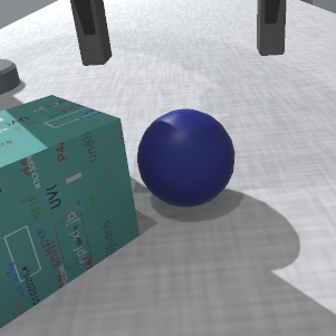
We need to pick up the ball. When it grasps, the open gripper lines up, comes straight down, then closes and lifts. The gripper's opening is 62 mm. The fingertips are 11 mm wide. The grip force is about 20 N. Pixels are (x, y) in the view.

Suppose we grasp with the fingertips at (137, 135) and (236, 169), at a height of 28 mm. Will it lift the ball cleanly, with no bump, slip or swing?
Yes.
